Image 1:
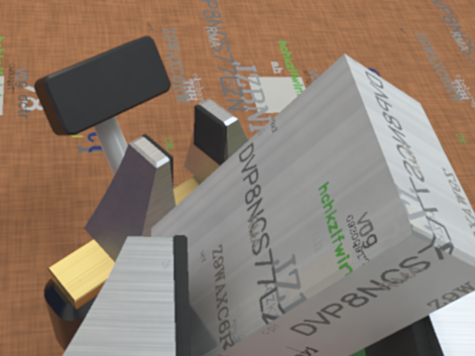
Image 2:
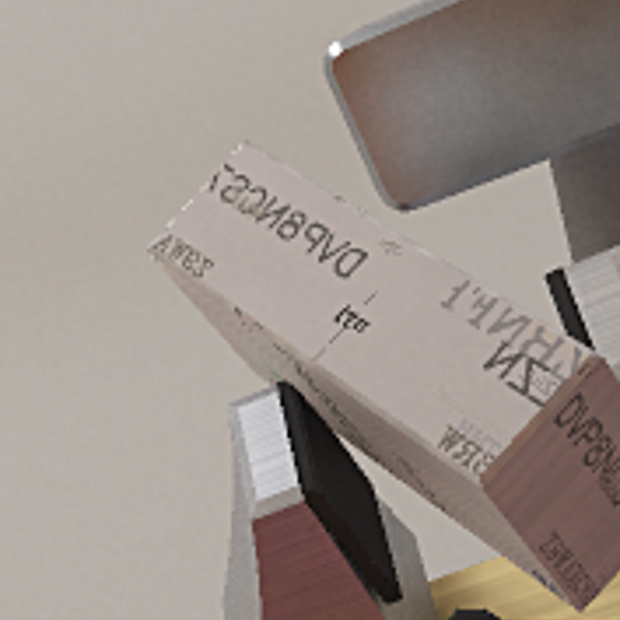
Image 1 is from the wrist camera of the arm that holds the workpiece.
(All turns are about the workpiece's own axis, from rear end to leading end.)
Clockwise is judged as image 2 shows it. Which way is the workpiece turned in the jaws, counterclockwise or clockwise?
Counterclockwise
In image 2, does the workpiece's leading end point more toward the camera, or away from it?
Toward
